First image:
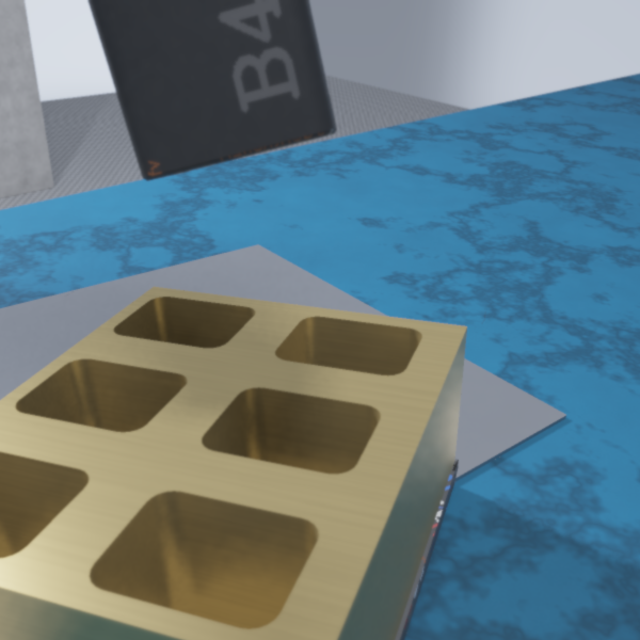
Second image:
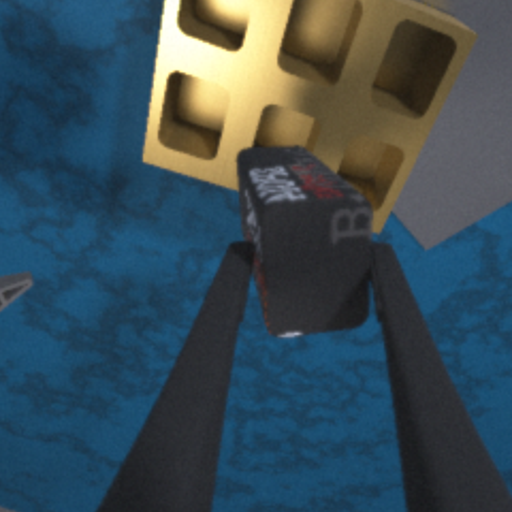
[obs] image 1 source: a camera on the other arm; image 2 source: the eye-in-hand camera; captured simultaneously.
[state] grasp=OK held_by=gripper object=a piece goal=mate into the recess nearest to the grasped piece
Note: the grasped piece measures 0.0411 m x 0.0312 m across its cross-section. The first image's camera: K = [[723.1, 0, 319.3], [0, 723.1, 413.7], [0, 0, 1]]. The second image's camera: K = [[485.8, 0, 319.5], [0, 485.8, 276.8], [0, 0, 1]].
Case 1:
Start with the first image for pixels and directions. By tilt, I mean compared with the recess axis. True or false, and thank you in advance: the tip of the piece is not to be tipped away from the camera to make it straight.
False
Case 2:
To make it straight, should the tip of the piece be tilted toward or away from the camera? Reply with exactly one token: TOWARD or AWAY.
AWAY
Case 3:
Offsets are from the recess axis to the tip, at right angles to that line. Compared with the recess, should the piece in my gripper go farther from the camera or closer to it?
It should go closer to the camera.
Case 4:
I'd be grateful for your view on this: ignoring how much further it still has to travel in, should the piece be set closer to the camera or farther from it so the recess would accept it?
closer
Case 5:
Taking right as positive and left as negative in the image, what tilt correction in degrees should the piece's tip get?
-11°
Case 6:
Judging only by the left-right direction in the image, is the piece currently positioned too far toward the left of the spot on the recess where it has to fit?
Yes
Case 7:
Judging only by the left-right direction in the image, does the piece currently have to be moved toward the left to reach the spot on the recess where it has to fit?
No
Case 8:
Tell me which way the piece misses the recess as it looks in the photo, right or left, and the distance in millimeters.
Left, 7 millimeters
